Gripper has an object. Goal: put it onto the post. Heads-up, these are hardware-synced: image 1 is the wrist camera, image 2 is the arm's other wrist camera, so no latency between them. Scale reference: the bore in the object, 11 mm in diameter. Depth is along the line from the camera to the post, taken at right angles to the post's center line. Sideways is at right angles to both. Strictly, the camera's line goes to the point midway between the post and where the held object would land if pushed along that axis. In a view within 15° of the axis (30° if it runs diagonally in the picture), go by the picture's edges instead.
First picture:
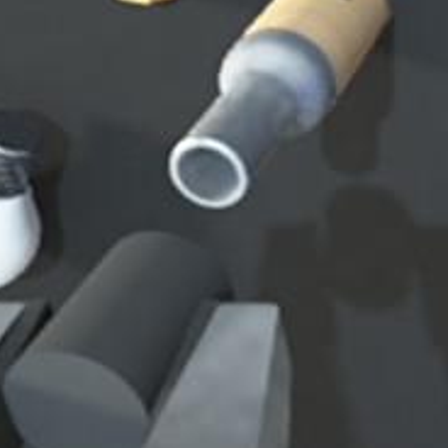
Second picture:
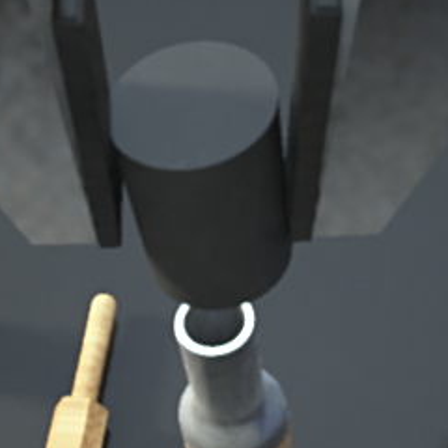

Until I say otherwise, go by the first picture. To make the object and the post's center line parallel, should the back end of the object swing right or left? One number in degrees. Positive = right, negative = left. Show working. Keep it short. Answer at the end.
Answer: Leading end at (170, 286)
20 mm back along its center line: (86, 399)
If it were straight, that would be at (89, 400)
The difference has a component of 2.8 px left
At about 9.75 px/mm, that's 2.8 / 9.75 = 0.3 mm
Its back end leans asin(0.3 / 20) = 1° that way, so its leading end points right
Answer: 1
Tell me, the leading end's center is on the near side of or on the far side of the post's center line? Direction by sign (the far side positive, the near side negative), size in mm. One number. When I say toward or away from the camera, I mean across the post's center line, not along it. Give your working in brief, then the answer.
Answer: The first picture: leading end at (170, 286), post at (207, 174)
The second picture: leading end at (220, 252), post at (214, 320)
Let g be the gap along the axis, d the offset away from the first picture's camera, and s the offset to the right in the first picture
s ≈ 4.5 mm
In the first picture it looks 13.0 mm out along the axis: 0.64 g + 0.77 d - 0.02 s = 13.0
In the second picture it looks 7.3 mm out along the axis: 0.56 g - 0.57 d - 0.6 s = 7.3
Solving: g = 19.0 mm, d = 1.2 mm
Answer: 1.2
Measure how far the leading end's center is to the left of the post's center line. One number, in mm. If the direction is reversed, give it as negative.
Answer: -4.5
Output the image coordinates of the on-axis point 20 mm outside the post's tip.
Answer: (138, 263)
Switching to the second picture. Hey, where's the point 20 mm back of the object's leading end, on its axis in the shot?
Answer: (193, 119)
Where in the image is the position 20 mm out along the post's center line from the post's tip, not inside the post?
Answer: (194, 221)
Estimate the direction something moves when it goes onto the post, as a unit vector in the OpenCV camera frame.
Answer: [0.15, 0.48, 0.87]
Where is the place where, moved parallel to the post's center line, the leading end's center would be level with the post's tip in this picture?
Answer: (236, 343)
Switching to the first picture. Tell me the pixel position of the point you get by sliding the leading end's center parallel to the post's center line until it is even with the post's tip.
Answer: (232, 200)
